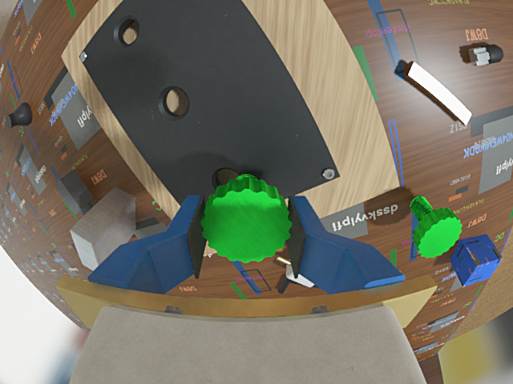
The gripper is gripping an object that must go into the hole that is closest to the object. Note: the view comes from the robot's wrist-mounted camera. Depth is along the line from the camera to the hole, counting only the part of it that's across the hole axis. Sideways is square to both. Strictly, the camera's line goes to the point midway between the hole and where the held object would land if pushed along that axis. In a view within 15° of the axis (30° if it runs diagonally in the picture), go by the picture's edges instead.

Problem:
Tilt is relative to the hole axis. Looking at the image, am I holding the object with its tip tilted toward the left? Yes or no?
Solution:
Yes
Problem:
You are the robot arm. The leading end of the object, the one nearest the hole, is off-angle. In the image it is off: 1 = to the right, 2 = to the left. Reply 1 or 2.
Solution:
2
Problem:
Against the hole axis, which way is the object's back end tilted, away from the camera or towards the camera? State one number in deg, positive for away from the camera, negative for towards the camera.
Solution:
-9
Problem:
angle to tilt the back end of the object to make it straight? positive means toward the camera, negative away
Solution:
-9°
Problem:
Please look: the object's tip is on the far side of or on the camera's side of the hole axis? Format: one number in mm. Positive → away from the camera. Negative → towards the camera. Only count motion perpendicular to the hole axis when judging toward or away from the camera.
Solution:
-5.9
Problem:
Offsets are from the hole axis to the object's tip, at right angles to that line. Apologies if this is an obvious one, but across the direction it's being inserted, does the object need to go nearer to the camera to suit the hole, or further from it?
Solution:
further
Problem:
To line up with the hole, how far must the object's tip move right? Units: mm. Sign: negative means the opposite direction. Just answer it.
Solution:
-11.3
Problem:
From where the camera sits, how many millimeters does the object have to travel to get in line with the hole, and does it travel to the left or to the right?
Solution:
11.3 mm, to the left
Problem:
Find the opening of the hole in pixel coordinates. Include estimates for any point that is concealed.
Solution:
[227, 182]
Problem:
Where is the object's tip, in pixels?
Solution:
[246, 185]
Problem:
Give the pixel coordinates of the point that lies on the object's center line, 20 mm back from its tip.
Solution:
[246, 202]
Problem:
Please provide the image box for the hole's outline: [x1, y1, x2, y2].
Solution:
[214, 170, 240, 194]
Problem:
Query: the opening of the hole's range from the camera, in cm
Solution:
13.8 cm
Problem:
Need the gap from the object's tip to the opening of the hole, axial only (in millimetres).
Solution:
4.0
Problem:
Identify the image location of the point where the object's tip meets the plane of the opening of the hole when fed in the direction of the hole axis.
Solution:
[247, 182]
